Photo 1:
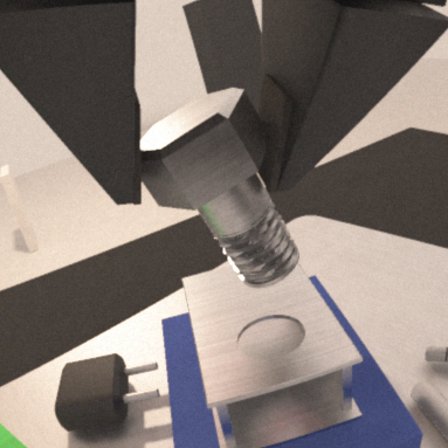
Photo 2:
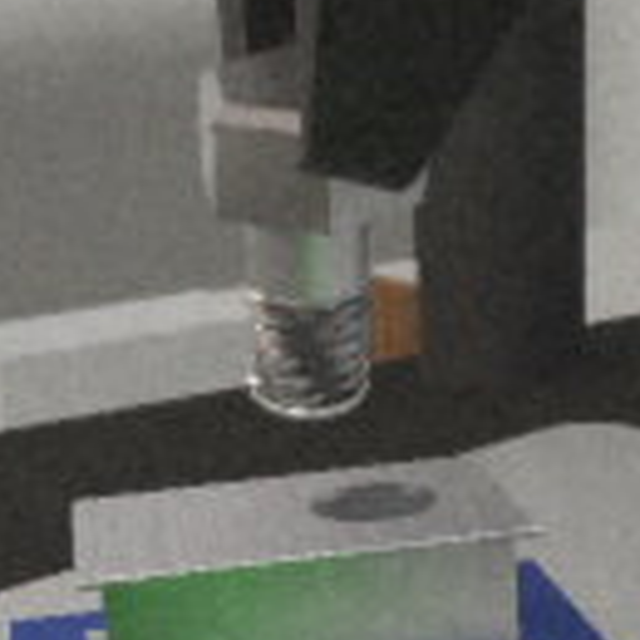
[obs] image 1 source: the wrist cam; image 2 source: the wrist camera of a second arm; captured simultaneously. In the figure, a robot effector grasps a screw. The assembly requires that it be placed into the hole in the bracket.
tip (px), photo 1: (271, 266)
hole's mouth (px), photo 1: (271, 335)
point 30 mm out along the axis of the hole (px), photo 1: (255, 252)
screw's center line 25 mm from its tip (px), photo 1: (233, 202)
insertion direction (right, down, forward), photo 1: [0.29, 0.90, 0.32]
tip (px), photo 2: (308, 390)
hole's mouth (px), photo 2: (372, 501)
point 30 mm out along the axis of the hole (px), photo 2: (361, 323)
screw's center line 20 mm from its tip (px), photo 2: (309, 279)
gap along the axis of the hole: 18.9 mm
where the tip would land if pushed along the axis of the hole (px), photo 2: (316, 499)
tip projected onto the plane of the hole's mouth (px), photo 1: (279, 315)

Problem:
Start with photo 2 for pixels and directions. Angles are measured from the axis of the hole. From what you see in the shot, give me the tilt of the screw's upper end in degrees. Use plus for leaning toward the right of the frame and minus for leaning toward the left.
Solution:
4°

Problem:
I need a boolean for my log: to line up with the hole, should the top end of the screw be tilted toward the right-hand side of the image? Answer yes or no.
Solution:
no

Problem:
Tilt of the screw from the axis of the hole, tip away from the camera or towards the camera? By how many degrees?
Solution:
16° away

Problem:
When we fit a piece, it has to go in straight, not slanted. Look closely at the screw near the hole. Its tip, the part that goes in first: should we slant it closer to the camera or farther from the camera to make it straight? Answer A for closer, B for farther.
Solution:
A

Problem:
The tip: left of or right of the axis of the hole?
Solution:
left

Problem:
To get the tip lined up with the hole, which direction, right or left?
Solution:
right

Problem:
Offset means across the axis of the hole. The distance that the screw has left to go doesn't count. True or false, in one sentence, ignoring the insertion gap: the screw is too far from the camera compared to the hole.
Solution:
True, it is too far from the camera.

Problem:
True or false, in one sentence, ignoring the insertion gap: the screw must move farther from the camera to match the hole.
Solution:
False, it must not move farther from the camera.

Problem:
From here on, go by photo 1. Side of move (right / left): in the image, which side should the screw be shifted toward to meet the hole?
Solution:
Left

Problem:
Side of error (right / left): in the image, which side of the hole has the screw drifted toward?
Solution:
Right
